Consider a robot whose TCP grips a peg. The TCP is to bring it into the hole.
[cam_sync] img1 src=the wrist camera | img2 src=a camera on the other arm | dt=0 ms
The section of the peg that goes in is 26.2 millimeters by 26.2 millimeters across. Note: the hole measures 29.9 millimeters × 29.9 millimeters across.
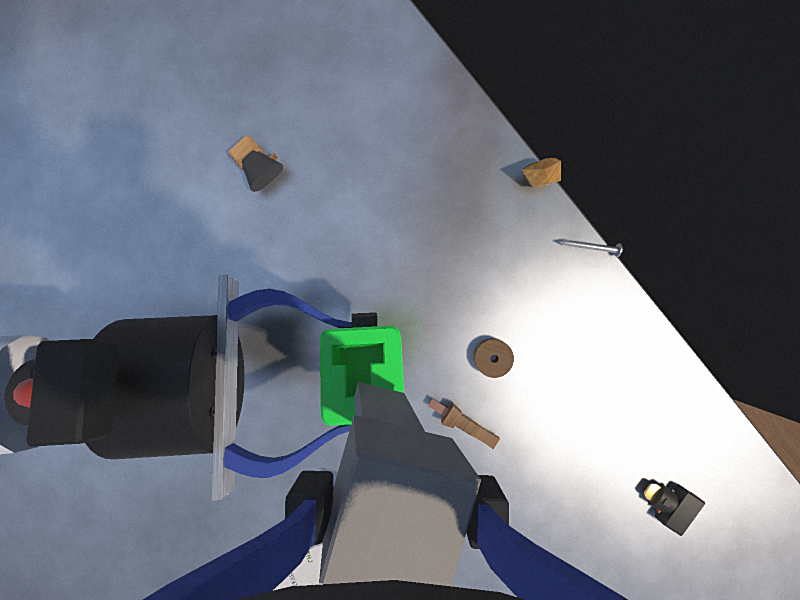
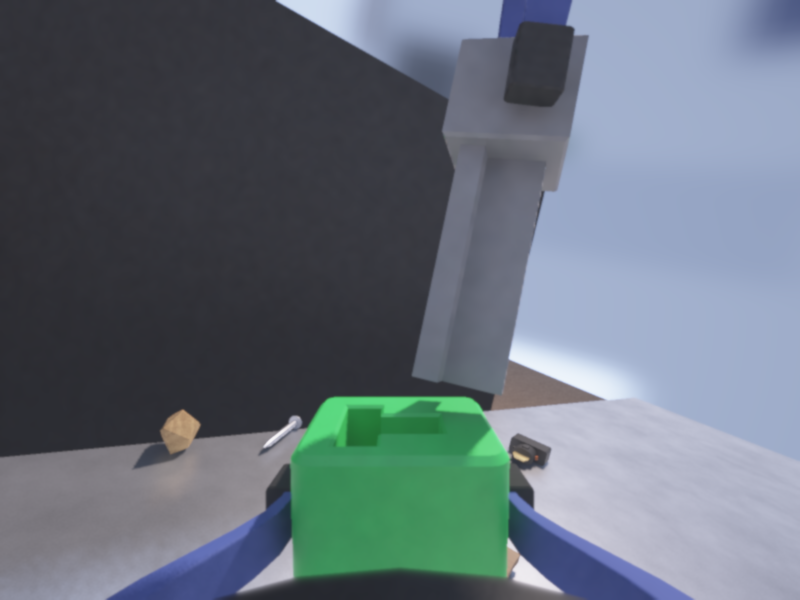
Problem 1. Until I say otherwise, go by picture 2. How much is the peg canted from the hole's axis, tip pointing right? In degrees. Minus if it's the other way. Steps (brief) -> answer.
Tip at (460, 383)
50 mm back along its center line: (490, 234)
If it were straight, that would be at (462, 226)
The difference has a component of 31.4 px right
At about 3.14 px/mm, that's 31.4 / 3.14 = 10.0 mm
Its tail end leans asin(10.0 / 50) = 12° that way, so its tip points left
Final answer: -12
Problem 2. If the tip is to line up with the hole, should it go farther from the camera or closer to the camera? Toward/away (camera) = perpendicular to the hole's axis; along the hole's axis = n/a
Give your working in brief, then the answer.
Tip at (460, 383), hole at (391, 422)
Gap along the axis ≈ 9.0 mm
Pushed straight in, it lands at (460, 411)
Its miss has a component of 13.4 px farther from the camera
Scale that way ≈ 1.19 px/mm
Offset = 13.4 / 1.19 = 11.3 mm
Final answer: Closer
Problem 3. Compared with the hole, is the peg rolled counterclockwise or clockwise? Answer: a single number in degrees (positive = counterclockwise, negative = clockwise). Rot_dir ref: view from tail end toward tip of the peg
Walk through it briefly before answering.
Across its tip, its midline runs from (422, 374) to (502, 394)
Matched to the hole, that would run from (421, 375) to (500, 392)
So it's rolled about 18° clockwise
Final answer: -18
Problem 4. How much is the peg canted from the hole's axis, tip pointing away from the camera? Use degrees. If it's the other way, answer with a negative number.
-9
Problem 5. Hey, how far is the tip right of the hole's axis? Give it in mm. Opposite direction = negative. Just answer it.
21.5
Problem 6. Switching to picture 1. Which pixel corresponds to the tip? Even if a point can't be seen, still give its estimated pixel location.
(375, 410)
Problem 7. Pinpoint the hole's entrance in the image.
(358, 370)
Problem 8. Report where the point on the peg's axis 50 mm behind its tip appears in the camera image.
(383, 447)
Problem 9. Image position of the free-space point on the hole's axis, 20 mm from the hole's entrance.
(353, 370)
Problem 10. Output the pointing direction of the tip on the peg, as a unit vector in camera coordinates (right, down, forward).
[-0.13, -0.03, 0.99]
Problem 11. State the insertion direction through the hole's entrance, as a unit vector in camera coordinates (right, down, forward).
[0.02, 0.18, 0.98]
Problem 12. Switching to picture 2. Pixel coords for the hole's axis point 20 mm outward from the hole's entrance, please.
(390, 356)
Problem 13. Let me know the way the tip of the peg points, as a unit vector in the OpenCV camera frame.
[-0.21, 0.97, -0.08]
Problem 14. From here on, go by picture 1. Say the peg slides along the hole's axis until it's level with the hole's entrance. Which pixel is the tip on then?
(376, 408)
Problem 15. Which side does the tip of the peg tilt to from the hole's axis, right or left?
Left
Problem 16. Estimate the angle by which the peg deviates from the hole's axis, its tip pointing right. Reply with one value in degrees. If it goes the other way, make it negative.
-9
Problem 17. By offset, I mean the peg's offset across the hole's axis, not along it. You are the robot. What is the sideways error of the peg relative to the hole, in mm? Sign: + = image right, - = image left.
+10.8 mm
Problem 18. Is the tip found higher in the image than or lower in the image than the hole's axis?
Lower
